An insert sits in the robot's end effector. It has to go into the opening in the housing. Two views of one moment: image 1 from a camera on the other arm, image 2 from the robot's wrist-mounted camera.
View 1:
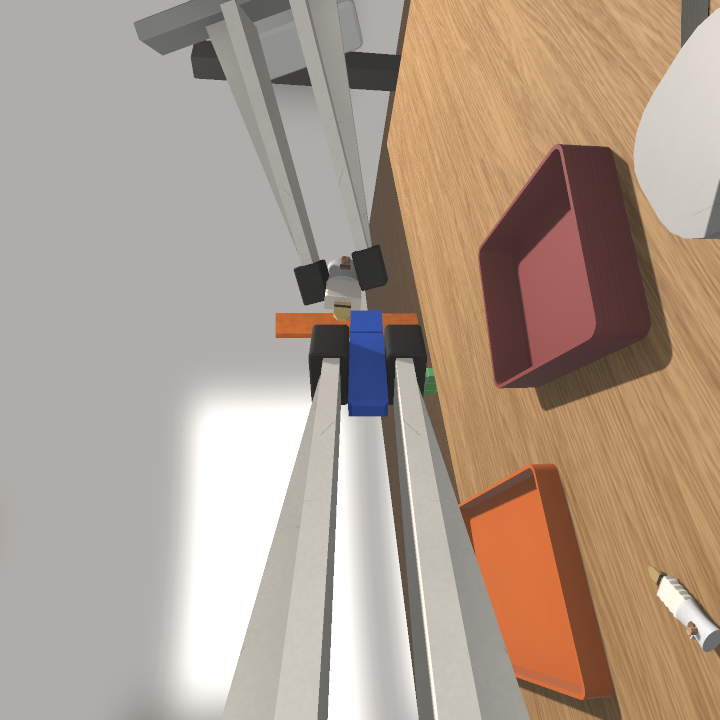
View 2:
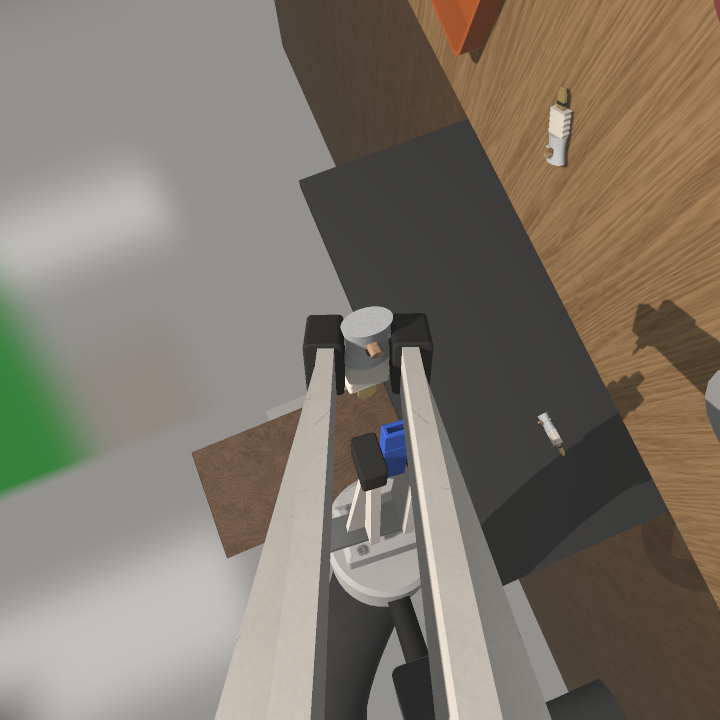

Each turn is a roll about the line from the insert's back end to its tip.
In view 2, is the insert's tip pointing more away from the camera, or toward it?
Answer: Away
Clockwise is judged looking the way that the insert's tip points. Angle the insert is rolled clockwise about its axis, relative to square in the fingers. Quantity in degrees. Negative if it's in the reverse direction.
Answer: -22
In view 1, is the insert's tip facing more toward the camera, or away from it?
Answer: Toward
